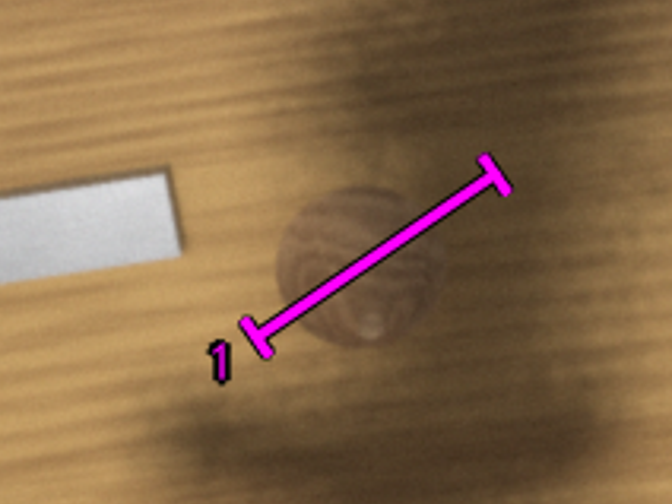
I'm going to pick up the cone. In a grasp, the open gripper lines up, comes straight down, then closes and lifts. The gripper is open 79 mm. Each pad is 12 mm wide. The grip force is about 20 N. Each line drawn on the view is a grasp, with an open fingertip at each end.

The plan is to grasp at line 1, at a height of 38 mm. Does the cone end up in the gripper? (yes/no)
no
